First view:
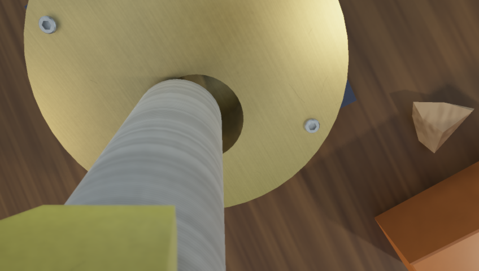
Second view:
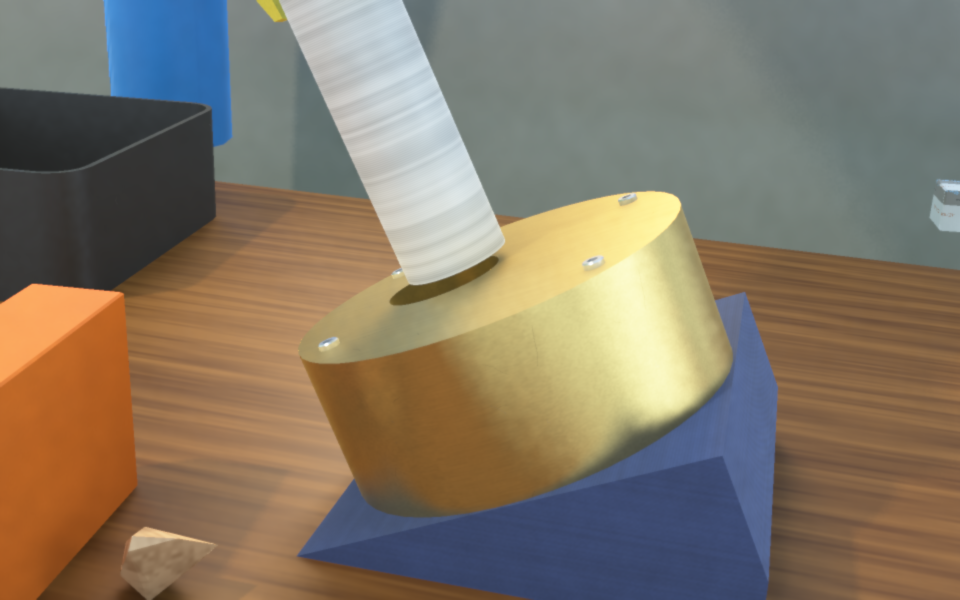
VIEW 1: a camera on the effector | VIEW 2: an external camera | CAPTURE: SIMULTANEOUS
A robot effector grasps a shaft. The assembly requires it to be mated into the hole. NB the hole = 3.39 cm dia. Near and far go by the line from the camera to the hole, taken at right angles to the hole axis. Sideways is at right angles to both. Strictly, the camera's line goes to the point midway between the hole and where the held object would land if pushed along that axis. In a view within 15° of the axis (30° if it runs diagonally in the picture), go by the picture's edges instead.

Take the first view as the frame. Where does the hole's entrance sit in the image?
[198, 119]

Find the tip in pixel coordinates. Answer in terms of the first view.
[179, 120]

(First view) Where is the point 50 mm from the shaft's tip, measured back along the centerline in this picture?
[156, 197]

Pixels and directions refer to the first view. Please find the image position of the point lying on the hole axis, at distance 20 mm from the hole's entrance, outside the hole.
[192, 140]

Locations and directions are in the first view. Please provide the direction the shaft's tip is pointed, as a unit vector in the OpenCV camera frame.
[-0.05, -0.39, 0.92]

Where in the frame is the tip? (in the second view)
[456, 260]

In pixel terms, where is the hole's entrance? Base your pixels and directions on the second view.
[443, 280]

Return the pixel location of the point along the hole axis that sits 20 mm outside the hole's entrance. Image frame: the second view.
[417, 216]

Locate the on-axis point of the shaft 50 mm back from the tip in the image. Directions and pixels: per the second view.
[385, 100]

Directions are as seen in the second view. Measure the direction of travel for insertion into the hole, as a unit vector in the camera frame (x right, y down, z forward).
[0.36, 0.90, 0.23]

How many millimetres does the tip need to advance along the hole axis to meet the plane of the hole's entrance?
3 mm

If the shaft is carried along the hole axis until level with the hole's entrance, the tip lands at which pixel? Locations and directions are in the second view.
[460, 270]

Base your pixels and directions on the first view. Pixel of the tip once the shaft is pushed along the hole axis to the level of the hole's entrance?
[180, 117]

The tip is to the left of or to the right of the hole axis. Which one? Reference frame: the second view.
Right

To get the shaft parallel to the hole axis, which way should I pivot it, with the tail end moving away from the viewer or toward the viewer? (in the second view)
Away

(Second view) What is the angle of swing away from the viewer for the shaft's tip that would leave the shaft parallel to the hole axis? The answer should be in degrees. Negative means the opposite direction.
-2

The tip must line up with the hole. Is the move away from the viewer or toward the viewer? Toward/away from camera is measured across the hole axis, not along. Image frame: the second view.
Toward

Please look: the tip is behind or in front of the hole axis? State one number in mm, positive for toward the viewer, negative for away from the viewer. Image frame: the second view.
-4

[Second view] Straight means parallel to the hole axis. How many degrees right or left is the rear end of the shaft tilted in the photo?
2° left.

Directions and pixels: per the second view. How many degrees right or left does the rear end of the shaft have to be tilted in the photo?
2° right.
